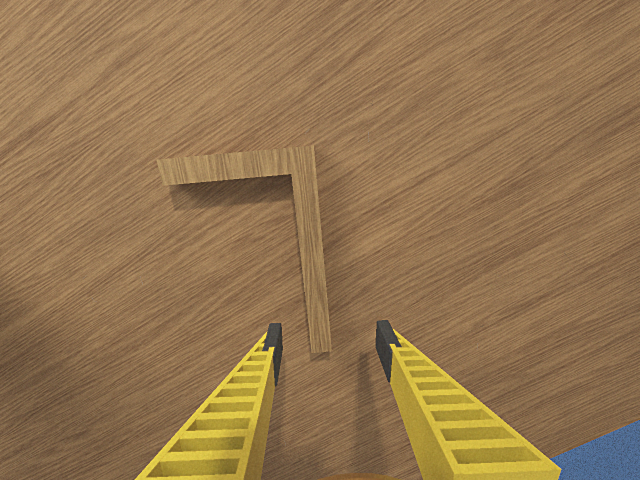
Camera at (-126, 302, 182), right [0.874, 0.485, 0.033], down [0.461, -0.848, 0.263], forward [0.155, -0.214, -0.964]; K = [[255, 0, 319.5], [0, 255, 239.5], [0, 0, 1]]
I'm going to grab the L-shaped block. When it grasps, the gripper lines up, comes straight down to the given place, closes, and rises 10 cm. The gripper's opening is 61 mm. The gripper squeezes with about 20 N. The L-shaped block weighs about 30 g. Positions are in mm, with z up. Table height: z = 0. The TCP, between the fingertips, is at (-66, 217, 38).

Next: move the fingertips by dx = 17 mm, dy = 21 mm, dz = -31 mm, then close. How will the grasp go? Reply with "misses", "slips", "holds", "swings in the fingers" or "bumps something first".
bumps something first

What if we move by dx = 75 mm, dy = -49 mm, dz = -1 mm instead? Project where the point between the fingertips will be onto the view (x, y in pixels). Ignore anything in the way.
(384, 425)

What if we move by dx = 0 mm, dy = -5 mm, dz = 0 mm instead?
(325, 341)

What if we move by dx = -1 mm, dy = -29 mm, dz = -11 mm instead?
(306, 356)

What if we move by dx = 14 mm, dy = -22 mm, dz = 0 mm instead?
(331, 368)
